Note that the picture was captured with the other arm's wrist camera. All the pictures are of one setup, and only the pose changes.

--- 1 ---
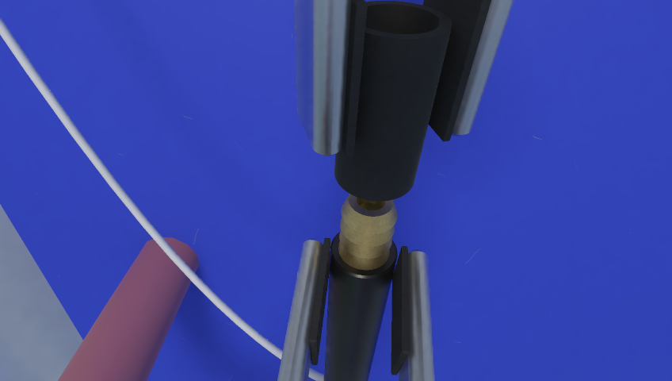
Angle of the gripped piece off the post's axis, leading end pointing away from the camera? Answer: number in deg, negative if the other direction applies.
0
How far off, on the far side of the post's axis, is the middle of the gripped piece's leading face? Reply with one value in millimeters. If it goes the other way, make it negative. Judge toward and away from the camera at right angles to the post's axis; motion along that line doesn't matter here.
0.0
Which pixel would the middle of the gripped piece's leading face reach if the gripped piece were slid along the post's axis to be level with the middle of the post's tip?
(370, 200)

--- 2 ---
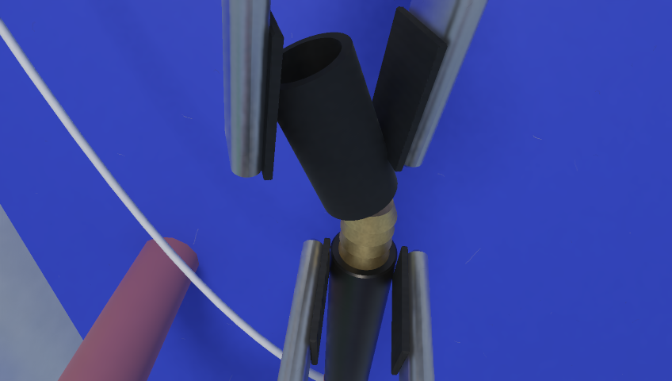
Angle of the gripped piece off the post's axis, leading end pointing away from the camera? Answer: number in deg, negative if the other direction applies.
5
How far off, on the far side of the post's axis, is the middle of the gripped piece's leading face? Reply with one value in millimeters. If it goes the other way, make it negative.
-1.3
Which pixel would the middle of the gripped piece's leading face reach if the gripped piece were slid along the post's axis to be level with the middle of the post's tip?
(358, 201)

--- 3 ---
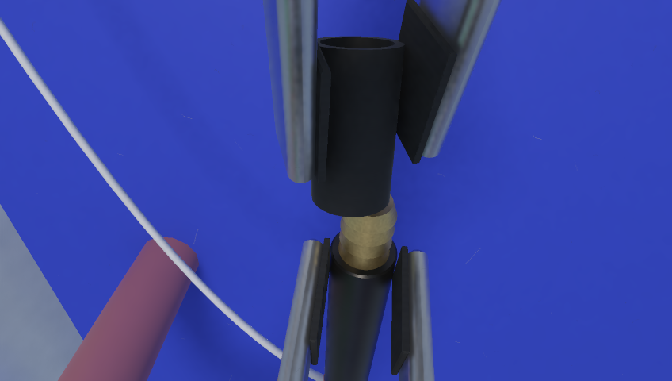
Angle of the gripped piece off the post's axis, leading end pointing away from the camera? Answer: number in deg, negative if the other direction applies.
-14
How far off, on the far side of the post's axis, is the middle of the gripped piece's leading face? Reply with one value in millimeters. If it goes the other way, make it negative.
-2.4
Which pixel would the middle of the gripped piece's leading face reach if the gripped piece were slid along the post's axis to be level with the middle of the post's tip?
(349, 203)

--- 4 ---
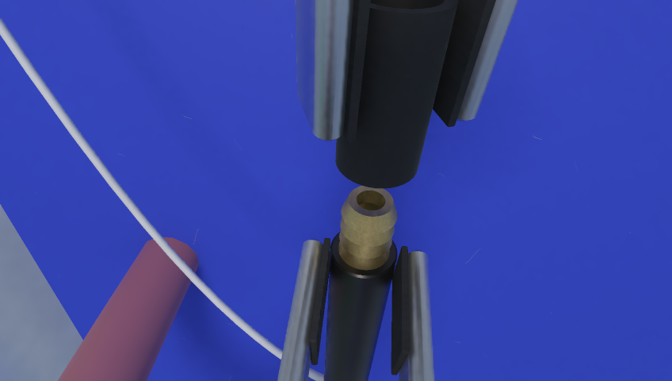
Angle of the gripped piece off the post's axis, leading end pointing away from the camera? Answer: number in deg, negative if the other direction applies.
0
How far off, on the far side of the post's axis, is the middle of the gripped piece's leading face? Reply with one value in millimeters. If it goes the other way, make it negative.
-0.1
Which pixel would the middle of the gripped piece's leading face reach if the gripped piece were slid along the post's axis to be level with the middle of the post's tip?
(370, 200)

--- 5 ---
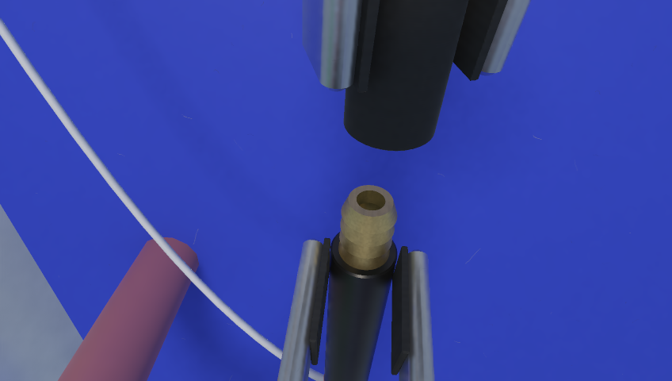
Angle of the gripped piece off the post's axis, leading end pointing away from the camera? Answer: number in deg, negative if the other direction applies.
0
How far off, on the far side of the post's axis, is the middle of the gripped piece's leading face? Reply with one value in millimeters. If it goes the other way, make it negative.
-1.1
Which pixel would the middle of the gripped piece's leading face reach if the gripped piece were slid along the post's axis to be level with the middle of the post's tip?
(376, 203)

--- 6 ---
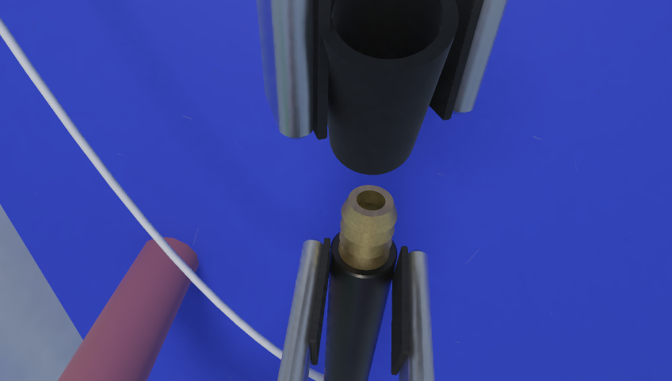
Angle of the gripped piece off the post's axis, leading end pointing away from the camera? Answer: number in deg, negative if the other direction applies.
28
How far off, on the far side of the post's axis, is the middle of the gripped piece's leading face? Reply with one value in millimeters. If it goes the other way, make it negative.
1.6
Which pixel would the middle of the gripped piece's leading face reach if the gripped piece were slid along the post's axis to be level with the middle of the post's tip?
(364, 195)

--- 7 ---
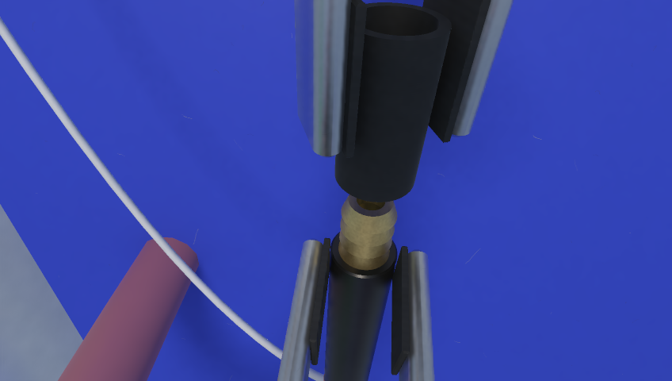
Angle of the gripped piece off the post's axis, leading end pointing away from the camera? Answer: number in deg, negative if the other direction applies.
0
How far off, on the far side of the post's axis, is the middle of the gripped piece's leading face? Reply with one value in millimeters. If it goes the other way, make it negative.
0.0
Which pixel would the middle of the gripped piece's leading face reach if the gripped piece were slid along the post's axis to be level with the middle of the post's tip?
(370, 200)
